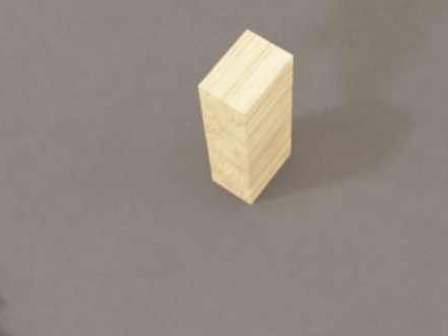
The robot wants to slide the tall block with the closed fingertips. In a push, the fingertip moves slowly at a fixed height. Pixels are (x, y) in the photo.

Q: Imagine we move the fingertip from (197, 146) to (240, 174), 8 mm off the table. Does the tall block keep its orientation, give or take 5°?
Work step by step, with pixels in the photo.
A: In the photo, it goes mostly right.
The center of mass is at (249, 123). Projected to the push's height, it's at (251, 161).
The push's line passes below the center of mass.
Pushing right, below the center of mass, turns it counterclockwise.
Answer: No
